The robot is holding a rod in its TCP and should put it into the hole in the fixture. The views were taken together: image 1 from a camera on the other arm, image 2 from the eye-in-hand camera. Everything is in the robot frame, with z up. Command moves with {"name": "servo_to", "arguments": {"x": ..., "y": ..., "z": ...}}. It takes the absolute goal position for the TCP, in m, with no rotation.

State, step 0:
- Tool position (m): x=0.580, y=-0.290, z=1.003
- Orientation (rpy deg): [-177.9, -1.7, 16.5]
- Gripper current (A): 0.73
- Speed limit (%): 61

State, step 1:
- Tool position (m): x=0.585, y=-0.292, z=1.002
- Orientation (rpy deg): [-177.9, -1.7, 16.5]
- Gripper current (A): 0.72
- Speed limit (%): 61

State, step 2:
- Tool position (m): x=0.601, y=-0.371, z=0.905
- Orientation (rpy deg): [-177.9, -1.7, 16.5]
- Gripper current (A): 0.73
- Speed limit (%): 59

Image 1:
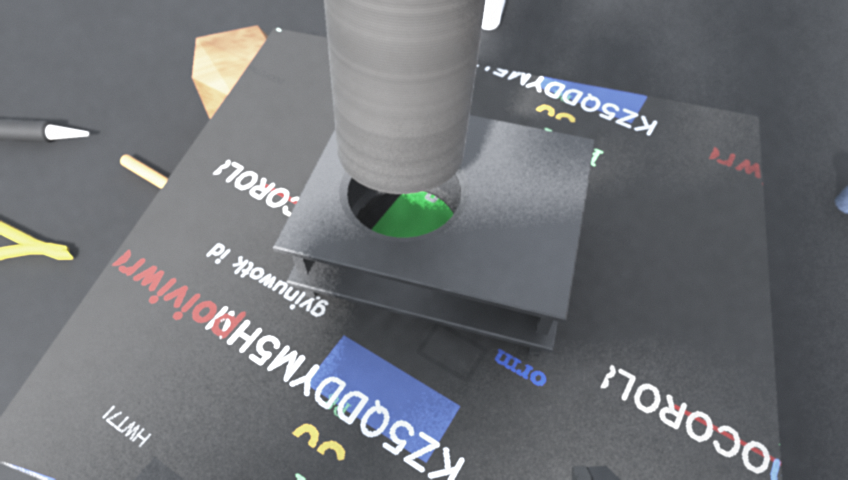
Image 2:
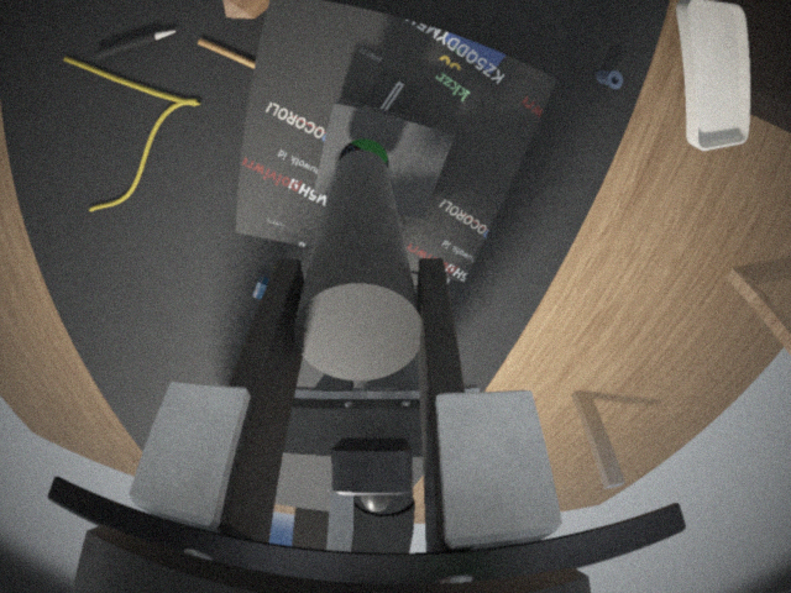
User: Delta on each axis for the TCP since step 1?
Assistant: x=0.016, y=-0.079, z=-0.097
